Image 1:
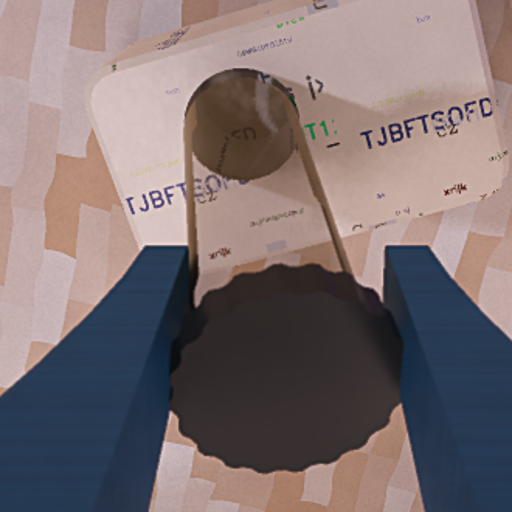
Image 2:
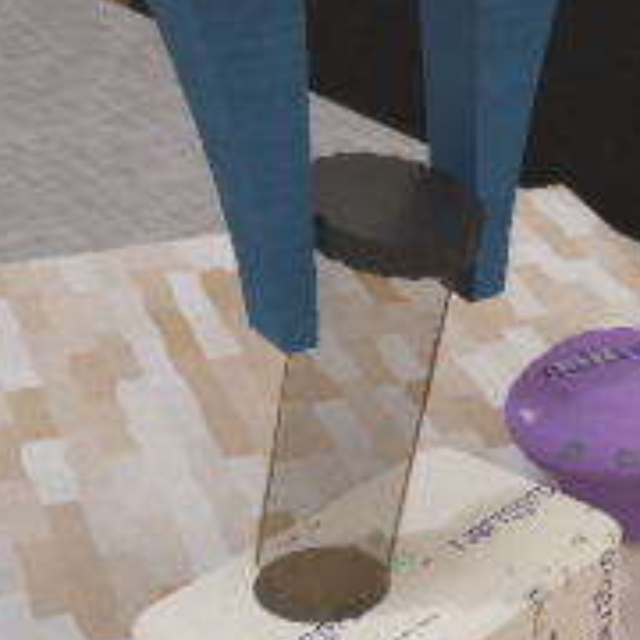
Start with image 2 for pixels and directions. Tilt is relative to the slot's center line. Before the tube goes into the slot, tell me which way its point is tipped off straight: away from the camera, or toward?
Away
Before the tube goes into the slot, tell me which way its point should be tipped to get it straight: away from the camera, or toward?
Toward
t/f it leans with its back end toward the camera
true
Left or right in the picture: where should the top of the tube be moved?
Left
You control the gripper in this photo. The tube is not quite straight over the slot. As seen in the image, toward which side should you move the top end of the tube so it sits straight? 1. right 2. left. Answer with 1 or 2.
2
